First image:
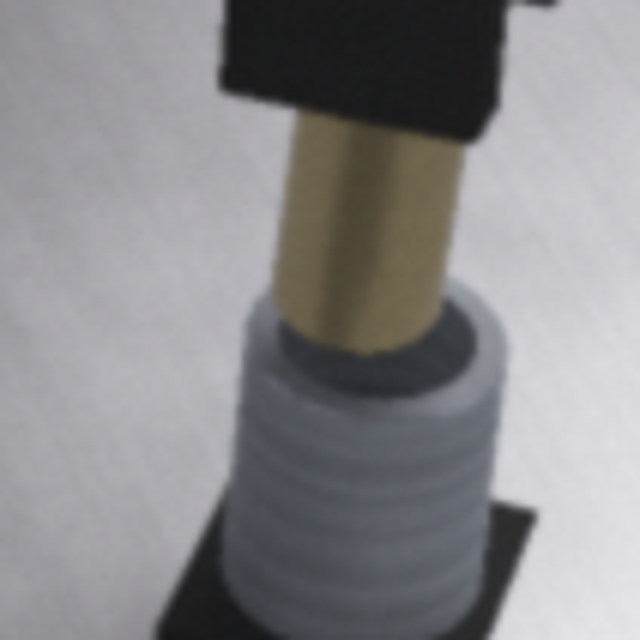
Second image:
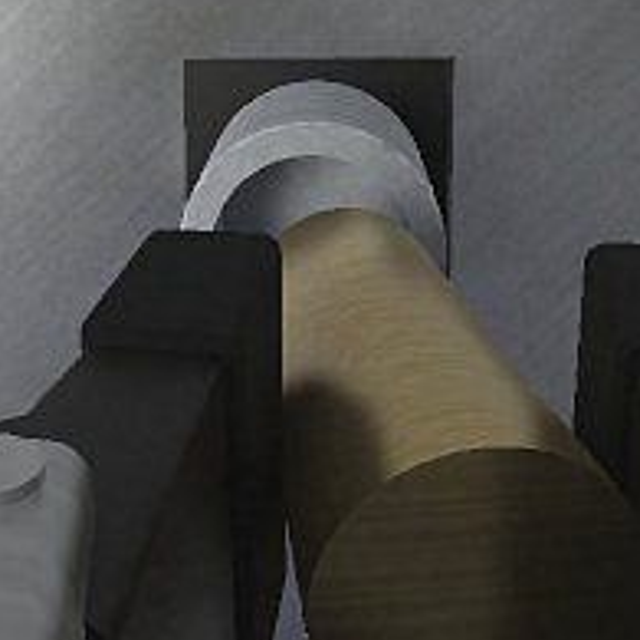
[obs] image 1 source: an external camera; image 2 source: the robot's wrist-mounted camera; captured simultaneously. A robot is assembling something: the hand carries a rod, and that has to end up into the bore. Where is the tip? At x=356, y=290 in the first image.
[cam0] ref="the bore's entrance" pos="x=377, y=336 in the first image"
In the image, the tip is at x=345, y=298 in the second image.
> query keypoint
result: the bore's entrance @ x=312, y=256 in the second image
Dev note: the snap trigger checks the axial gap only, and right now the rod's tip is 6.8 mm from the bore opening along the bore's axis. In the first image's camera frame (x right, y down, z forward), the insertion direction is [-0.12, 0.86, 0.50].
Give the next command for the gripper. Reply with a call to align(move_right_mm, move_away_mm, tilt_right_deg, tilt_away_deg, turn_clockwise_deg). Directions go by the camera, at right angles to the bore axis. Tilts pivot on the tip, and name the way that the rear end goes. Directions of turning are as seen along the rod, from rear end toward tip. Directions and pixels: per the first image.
align(2.4, 2.4, -2, 6, 0)
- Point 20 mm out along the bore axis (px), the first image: x=397, y=159
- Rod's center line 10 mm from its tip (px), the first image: x=368, y=209
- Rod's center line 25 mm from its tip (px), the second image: x=387, y=394
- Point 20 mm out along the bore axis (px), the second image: x=308, y=329
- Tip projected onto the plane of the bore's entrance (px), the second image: x=344, y=276
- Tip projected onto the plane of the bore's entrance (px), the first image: x=349, y=349
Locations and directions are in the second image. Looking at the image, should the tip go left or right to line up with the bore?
Left
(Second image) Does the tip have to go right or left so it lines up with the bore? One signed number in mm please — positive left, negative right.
+3
